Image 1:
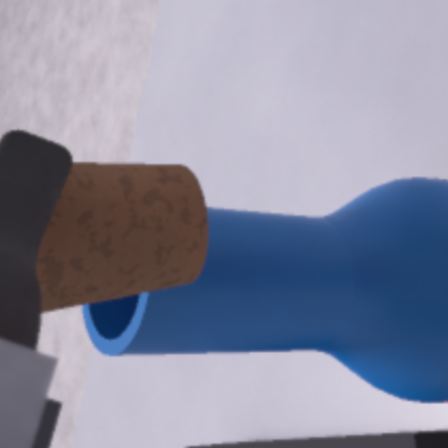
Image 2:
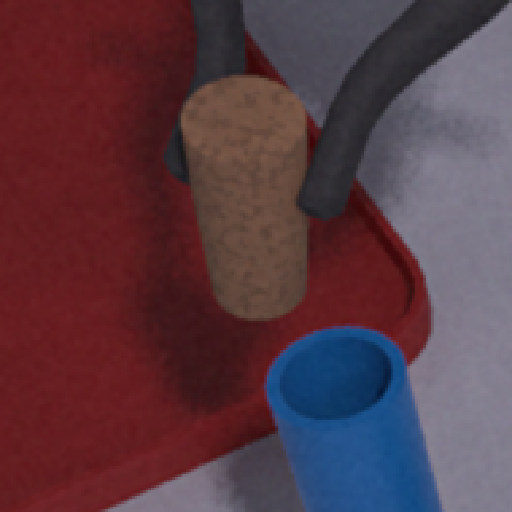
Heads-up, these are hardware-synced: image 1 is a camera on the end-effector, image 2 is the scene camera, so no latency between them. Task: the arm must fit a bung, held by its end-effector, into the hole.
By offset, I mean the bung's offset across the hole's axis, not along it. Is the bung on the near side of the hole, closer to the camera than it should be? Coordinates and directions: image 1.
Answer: Yes

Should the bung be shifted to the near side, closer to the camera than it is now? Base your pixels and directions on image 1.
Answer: No

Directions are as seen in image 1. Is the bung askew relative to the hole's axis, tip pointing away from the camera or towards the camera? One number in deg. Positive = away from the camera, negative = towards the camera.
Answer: -6

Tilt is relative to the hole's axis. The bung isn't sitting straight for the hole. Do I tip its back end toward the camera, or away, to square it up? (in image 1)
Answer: Toward

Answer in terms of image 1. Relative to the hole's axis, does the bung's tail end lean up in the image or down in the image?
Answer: down
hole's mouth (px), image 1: [113, 275]
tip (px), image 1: [182, 223]
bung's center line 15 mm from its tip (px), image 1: [79, 232]
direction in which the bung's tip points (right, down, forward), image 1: [0.86, 0.04, 0.50]
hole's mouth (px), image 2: [336, 377]
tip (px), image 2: [259, 284]
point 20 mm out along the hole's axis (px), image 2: [312, 297]
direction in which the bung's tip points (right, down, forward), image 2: [-0.11, 0.58, 0.81]
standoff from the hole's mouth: 2.6 mm
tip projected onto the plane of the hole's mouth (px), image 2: [262, 295]
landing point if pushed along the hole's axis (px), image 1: [197, 224]
